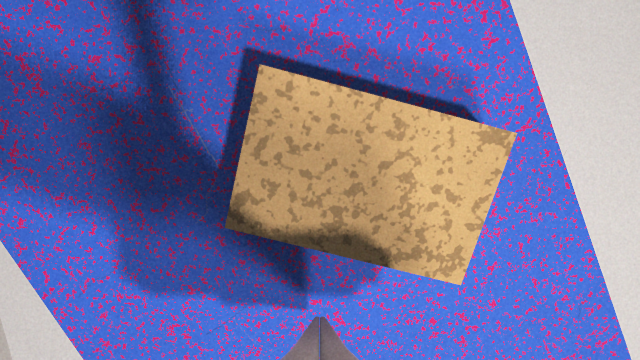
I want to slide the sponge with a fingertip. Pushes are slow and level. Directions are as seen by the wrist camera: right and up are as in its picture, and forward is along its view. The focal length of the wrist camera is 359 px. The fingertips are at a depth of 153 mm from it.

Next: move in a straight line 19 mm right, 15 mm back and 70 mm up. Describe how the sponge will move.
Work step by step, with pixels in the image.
The push goes from (319, 333) to (369, 167).
In the image, it goes mostly up.
The center of mass is at (362, 174). Projected to the push's height, it's at (364, 178).
The push's line passes through the center of mass.
Pushing up, through the center of mass, slides it with almost no turn.
Answer: It slides along with almost no turn.
